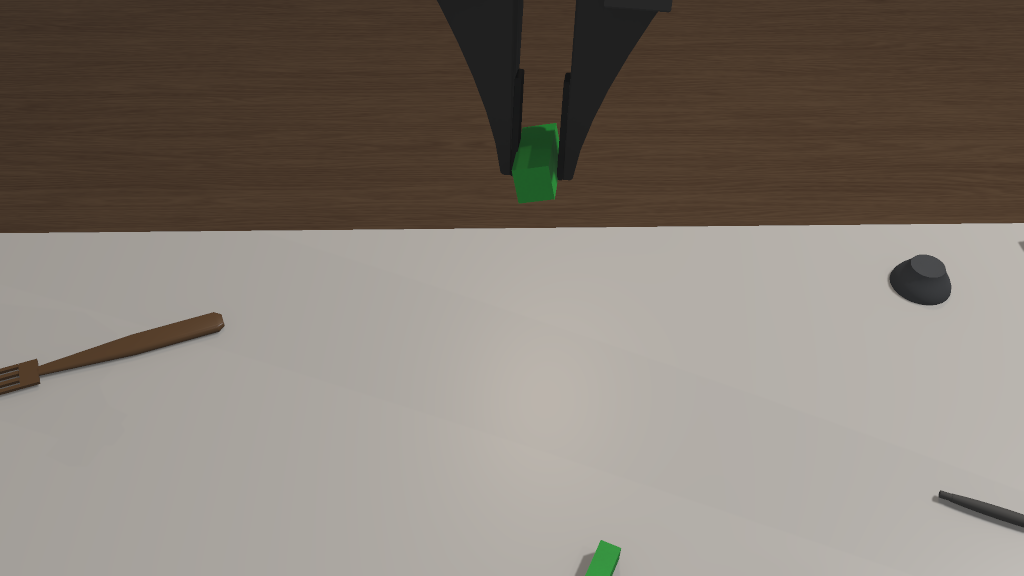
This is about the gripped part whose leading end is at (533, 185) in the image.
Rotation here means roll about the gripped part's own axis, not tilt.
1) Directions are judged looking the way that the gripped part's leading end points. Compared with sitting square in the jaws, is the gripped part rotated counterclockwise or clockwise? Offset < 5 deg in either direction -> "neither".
clockwise
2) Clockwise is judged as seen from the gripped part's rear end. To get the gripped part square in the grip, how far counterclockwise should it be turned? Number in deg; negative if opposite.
13
